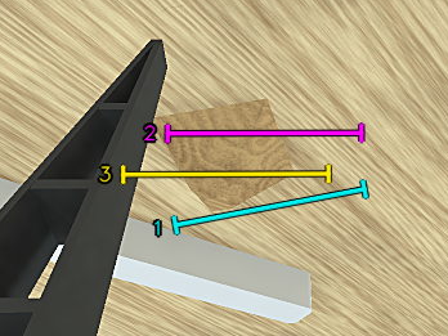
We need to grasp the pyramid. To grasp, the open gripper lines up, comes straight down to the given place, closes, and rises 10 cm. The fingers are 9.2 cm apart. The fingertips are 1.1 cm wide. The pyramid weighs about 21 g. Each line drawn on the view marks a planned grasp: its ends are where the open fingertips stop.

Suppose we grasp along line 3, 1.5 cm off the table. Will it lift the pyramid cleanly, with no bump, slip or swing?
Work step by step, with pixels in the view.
Open fingertips: (123, 174) and (328, 173)
Way in: clear.
The fingers overlap it by 1.3 cm from their tips.
They meet a corner or a slope.
That's too steep for friction to hold.
Answer: No.
